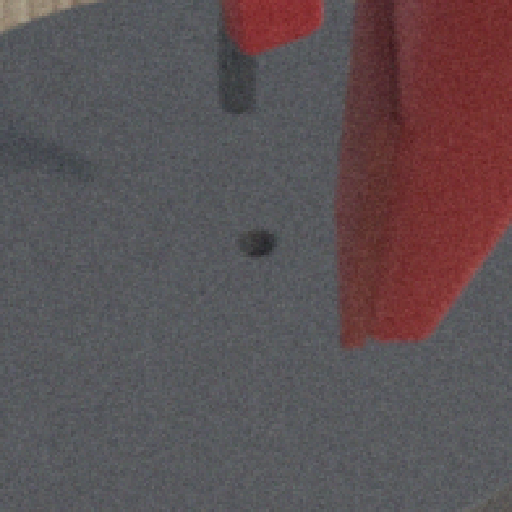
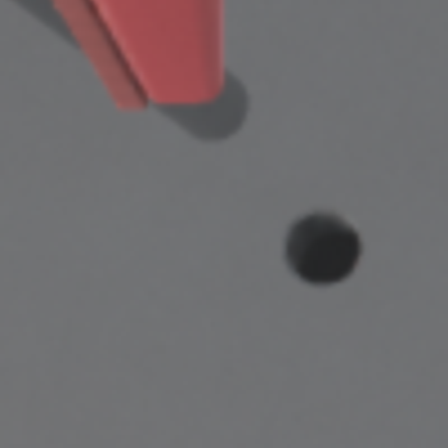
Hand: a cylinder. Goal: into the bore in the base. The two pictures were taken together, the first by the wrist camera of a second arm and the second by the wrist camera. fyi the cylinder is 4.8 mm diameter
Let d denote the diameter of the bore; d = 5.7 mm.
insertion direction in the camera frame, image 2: [-0.01, 0.11, 0.99]
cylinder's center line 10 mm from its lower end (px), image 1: [237, 52]
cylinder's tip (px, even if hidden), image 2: [217, 109]
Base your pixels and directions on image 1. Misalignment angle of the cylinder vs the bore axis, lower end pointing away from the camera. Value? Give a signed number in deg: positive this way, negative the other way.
12
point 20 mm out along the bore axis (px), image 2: [286, 192]
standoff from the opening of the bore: 28 mm
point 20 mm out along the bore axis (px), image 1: [254, 132]
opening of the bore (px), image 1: [256, 241]
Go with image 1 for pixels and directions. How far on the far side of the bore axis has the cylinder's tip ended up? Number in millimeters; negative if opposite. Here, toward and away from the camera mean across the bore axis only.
-4
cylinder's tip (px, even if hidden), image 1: [237, 104]
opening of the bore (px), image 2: [323, 247]
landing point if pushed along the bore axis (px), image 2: [279, 200]
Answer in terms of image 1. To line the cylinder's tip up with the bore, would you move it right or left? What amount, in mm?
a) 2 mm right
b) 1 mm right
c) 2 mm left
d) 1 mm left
a
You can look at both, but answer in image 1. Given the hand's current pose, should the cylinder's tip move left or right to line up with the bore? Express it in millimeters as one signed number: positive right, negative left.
2
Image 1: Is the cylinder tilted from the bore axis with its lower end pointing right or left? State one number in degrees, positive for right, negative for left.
-1
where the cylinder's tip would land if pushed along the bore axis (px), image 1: [240, 263]
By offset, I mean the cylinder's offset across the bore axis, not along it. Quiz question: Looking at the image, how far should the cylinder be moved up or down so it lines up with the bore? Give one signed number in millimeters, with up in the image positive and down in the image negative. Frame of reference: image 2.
-4 mm
